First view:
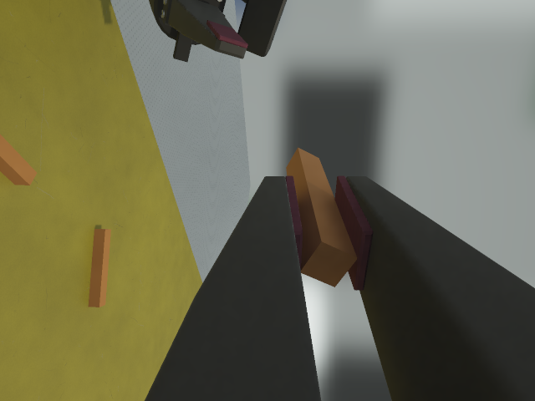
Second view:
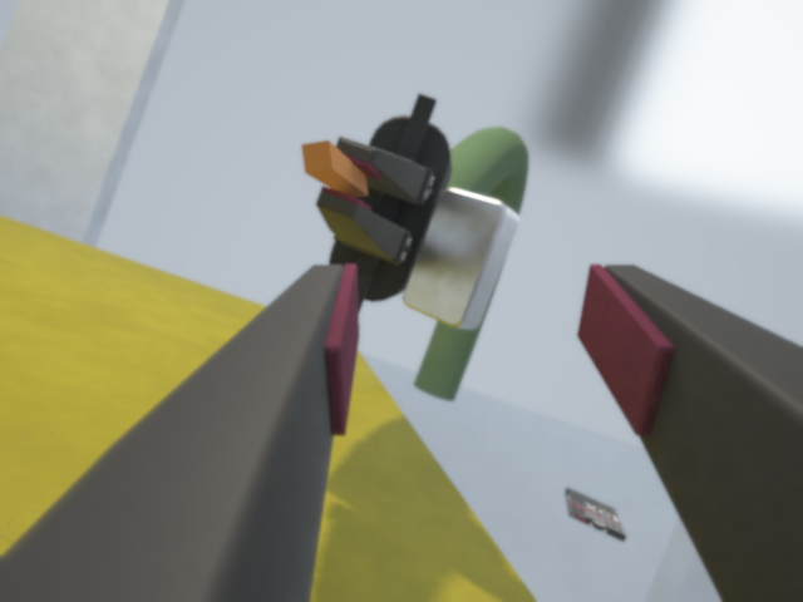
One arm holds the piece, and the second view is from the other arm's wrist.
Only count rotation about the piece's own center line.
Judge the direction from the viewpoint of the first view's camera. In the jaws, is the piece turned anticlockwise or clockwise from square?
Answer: clockwise

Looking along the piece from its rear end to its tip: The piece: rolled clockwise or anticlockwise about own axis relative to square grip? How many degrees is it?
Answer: clockwise, 28°

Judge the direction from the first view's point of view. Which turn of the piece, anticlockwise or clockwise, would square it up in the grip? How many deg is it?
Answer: anticlockwise, 28°
